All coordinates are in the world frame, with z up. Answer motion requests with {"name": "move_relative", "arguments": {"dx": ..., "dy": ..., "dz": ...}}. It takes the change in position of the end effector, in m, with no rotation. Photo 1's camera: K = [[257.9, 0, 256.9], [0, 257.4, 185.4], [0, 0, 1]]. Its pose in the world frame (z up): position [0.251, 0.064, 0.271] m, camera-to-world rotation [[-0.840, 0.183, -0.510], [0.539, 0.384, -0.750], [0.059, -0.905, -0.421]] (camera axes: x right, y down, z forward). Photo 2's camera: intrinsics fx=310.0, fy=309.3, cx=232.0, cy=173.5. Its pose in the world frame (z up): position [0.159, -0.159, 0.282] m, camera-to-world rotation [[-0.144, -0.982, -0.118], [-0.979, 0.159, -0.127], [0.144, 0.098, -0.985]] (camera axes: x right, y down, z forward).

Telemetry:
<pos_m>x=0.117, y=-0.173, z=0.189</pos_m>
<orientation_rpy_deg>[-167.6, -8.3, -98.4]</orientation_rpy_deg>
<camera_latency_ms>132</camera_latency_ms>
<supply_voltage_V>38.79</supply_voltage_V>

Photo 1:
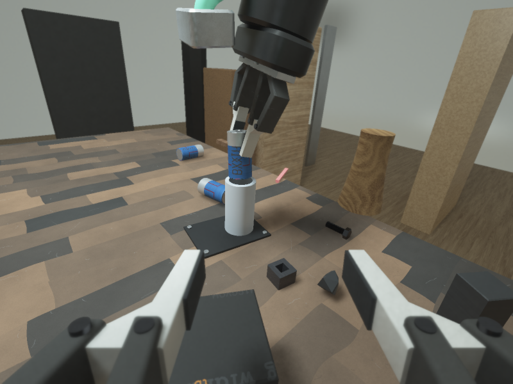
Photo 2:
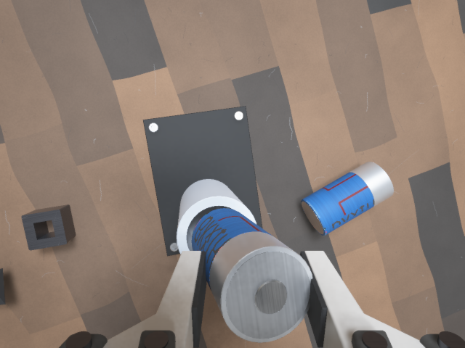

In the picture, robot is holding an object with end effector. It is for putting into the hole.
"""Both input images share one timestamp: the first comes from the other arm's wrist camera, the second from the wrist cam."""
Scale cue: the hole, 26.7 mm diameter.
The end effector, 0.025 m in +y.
{"name": "move_relative", "arguments": {"dx": 0.000, "dy": 0.025, "dz": 0.000}}
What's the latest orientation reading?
[-167.6, -8.3, -98.4]
